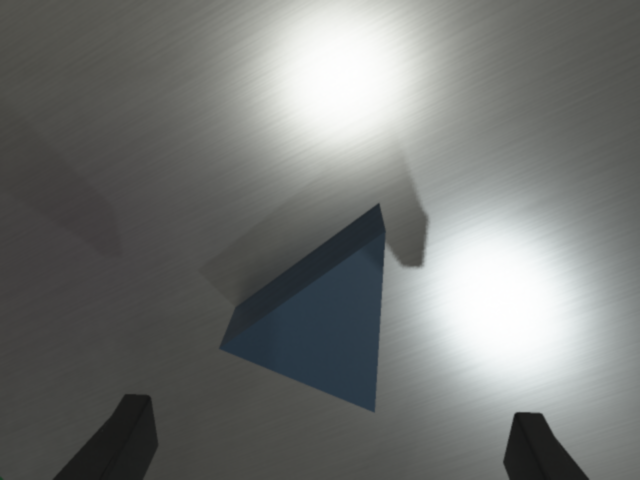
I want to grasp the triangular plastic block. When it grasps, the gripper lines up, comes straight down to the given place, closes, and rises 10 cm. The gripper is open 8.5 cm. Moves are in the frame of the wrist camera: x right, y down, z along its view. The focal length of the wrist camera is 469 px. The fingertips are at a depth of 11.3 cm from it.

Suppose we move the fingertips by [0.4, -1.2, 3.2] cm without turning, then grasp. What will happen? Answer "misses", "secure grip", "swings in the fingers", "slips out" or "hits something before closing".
secure grip

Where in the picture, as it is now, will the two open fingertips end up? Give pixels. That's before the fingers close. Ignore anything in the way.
[203, 344] and [478, 355]

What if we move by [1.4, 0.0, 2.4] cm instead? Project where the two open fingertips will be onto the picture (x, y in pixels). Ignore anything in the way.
[230, 389] and [520, 402]

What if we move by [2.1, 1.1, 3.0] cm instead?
[256, 416] and [535, 429]

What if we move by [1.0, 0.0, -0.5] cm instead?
[192, 429] and [562, 446]

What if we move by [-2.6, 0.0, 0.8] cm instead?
[67, 408] and [393, 423]

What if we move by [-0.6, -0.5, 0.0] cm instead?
[129, 402] and [480, 418]

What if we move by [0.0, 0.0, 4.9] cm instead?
[205, 366] and [450, 377]
